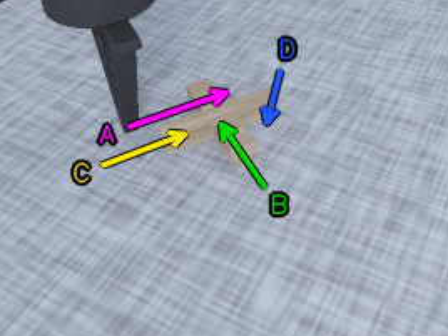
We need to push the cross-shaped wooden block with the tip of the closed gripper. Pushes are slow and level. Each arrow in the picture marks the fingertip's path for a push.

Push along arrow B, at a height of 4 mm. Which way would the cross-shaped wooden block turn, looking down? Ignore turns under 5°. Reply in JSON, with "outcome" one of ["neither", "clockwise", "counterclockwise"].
{"outcome": "neither"}
